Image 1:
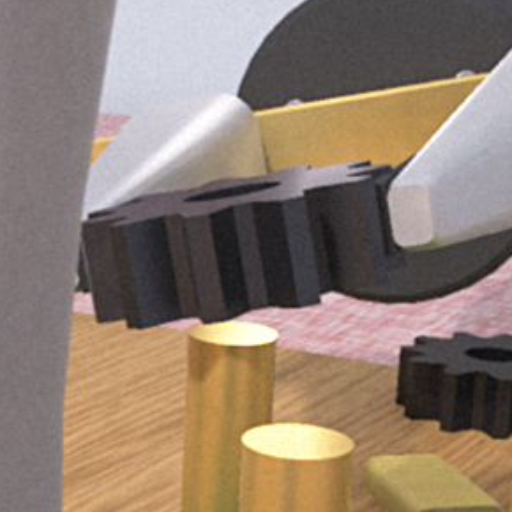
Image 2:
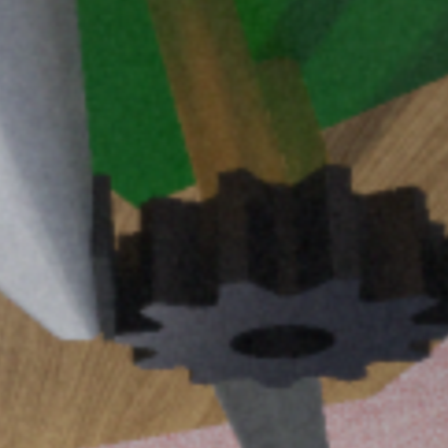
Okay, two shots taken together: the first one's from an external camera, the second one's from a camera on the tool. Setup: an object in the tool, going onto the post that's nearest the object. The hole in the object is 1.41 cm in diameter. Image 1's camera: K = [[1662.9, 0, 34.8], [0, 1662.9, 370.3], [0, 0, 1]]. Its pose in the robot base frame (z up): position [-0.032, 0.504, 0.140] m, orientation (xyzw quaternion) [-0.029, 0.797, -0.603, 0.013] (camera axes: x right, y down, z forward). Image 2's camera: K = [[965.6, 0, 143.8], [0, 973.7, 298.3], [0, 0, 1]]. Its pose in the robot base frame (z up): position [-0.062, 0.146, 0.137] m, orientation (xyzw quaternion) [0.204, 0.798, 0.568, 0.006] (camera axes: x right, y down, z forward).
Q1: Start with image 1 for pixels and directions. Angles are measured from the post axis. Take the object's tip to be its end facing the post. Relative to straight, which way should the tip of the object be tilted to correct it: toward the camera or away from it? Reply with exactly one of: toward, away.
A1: away
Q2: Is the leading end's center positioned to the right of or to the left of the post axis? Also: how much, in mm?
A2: right, 2.1 mm
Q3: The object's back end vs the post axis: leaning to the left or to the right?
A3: left
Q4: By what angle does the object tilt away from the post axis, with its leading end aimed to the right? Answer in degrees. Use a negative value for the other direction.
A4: 12
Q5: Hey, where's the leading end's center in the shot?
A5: [248, 290]
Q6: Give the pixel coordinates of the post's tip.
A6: [232, 333]
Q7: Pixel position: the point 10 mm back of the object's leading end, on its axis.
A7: [237, 222]
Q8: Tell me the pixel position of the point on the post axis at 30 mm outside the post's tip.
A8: [242, 125]
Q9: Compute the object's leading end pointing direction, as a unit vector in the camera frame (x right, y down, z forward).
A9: [0.19, 0.96, 0.18]
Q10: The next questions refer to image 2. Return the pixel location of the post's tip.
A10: [250, 205]
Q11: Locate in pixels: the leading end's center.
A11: [277, 243]
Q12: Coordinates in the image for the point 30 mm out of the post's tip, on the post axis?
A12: [310, 409]
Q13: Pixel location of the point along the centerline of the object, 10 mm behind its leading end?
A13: [280, 311]
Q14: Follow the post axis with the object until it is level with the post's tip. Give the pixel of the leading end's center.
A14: [264, 201]
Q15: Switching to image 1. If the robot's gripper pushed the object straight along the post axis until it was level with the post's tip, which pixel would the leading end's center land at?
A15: [246, 334]
